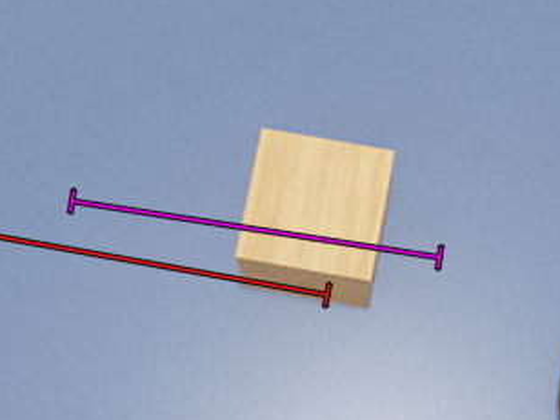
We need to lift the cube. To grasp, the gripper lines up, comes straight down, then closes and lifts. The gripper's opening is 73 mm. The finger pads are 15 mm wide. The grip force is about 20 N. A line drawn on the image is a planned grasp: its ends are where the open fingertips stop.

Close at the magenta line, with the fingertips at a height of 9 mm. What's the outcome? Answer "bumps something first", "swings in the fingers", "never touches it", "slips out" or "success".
success
